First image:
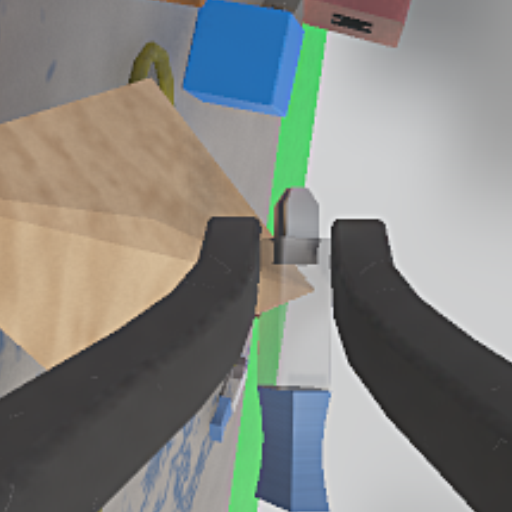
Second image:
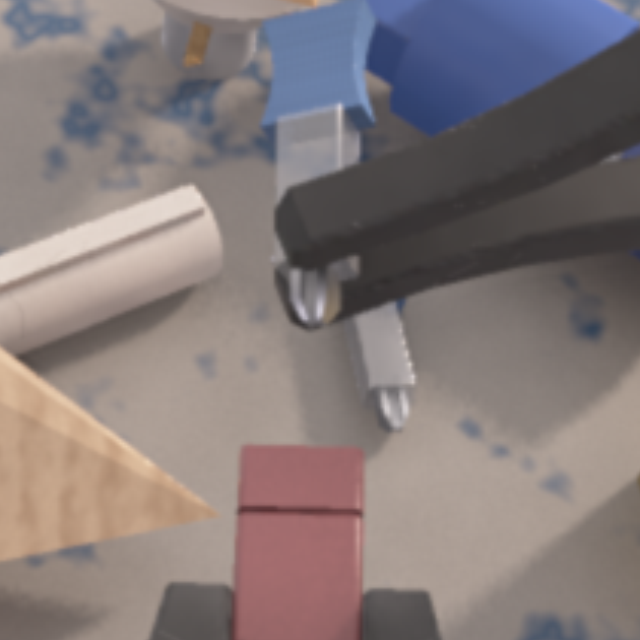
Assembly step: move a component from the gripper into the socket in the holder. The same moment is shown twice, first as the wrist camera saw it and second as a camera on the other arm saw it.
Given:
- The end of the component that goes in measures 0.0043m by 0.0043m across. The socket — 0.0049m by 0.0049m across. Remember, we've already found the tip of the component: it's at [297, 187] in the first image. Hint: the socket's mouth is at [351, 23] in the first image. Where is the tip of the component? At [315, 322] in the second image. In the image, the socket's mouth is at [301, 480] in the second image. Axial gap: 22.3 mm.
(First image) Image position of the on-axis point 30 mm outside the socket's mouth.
[288, 249]

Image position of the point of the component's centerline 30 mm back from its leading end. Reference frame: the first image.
[292, 429]

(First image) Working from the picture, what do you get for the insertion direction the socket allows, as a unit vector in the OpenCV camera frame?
[0.27, -0.96, 0.06]

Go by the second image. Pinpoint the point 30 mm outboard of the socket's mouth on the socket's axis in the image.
[307, 264]

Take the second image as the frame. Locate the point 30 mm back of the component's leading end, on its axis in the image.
[318, 88]

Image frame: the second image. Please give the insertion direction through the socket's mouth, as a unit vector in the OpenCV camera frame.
[-0.04, 0.88, -0.48]

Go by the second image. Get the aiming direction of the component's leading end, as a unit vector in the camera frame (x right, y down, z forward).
[-0.02, 0.97, -0.24]

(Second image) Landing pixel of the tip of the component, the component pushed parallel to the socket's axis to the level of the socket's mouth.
[310, 486]

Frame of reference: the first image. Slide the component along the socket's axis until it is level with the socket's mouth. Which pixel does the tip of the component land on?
[344, 19]

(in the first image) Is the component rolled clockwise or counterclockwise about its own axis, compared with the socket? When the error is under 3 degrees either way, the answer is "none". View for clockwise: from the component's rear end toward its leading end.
Clockwise

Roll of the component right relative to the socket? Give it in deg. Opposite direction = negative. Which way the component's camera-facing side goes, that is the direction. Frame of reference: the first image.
22

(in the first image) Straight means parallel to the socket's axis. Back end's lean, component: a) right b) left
a

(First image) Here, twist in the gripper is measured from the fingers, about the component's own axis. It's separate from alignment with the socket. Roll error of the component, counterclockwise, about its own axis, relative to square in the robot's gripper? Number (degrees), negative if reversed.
-22

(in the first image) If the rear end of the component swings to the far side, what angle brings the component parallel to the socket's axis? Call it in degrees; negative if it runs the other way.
-1

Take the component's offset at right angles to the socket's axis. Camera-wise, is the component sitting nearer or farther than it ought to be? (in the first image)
nearer

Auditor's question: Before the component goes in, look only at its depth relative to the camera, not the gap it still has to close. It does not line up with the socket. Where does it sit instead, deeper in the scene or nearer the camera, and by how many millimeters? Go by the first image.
Nearer the camera, 1.0 mm

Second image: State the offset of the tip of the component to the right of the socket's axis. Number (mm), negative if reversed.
1.0

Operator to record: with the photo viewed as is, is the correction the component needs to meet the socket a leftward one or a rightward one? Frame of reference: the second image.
Leftward
